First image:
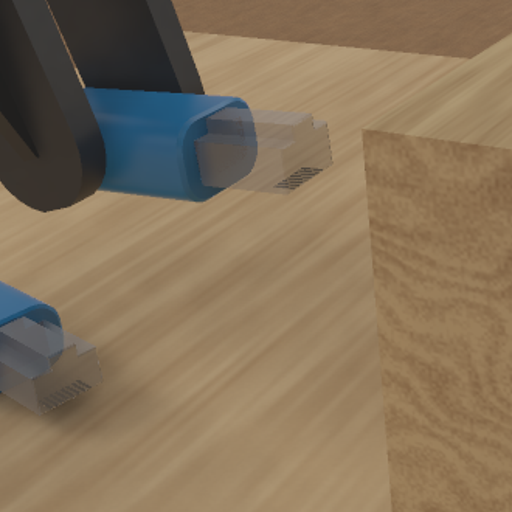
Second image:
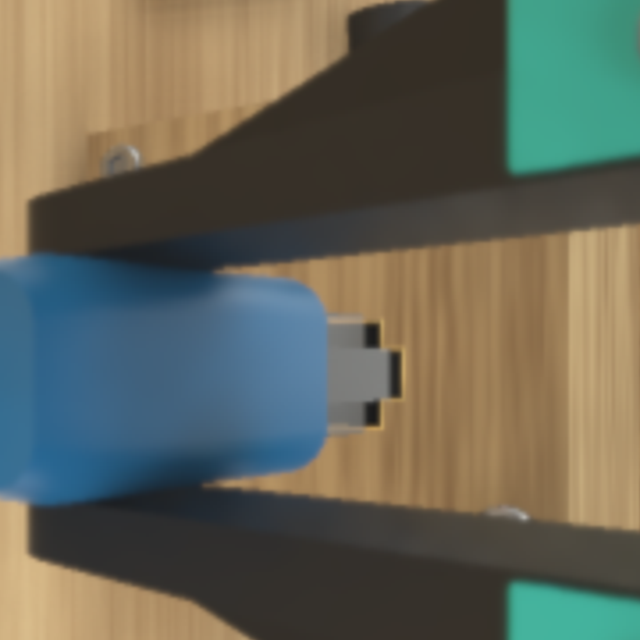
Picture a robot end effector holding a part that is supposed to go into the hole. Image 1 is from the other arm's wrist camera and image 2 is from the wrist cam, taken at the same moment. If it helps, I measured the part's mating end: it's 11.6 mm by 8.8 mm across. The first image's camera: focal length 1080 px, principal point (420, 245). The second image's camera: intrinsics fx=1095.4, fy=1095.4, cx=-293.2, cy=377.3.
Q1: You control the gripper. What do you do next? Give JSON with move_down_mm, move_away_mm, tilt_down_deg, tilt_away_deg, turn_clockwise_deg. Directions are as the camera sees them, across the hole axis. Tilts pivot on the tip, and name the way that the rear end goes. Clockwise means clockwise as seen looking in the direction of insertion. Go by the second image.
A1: {"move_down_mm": 0.0, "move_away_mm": 6.4, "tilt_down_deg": -1, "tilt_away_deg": -3, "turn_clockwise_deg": 0}
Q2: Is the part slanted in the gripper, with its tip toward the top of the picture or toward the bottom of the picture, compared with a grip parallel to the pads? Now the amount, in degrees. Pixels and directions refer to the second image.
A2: up, 1 degree
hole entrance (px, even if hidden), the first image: (462, 225)
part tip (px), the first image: (308, 157)
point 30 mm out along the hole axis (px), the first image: (274, 192)
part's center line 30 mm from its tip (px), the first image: (142, 142)
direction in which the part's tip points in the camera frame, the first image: [0.88, 0.11, -0.46]
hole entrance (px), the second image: (346, 374)
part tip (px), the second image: (330, 374)
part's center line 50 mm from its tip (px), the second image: (29, 379)
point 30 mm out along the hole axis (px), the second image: (237, 373)
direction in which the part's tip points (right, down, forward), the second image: [0.79, -0.01, 0.61]
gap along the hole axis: 23.3 mm
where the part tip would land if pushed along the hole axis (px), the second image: (407, 374)
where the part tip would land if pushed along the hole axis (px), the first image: (460, 180)
